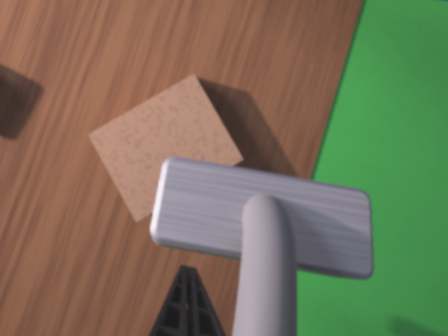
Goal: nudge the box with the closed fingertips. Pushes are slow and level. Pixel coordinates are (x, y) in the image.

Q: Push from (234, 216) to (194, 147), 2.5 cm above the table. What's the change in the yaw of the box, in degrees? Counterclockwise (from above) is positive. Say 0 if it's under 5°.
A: 20
